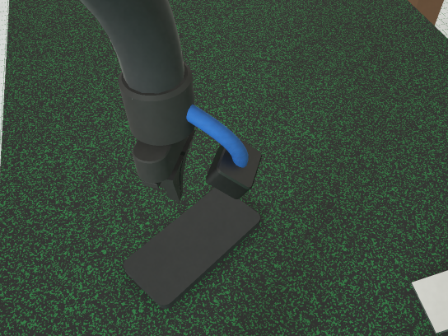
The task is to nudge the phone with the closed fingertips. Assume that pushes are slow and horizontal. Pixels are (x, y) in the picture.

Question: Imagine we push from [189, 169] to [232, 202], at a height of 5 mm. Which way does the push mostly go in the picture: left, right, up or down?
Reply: right

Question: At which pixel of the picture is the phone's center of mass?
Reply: [194, 242]

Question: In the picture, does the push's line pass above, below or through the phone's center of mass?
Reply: Above it

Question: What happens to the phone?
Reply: It slides, and turns clockwise by about 20° (seen from above).
